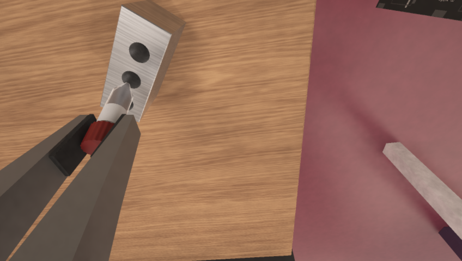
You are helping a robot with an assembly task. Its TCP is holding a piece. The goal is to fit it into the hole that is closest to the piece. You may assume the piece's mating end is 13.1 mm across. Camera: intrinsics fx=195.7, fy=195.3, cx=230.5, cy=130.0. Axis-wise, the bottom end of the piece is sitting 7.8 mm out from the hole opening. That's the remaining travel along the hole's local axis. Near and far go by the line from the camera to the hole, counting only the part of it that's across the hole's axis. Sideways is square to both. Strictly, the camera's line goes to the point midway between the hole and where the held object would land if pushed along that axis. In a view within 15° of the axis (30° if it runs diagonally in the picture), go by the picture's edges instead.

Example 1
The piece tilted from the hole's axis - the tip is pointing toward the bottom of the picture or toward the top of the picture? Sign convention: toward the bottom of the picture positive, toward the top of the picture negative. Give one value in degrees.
-13
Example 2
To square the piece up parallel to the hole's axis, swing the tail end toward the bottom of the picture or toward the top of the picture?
Up
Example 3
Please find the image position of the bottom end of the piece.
(127, 84)
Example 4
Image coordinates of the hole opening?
(131, 80)
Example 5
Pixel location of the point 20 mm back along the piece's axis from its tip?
(119, 102)
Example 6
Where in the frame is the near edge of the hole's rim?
(137, 74)
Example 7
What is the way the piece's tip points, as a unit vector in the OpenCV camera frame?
[-0.08, -0.75, 0.65]
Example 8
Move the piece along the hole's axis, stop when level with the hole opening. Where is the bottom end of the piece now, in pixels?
(131, 80)
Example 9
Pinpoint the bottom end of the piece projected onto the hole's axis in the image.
(126, 84)
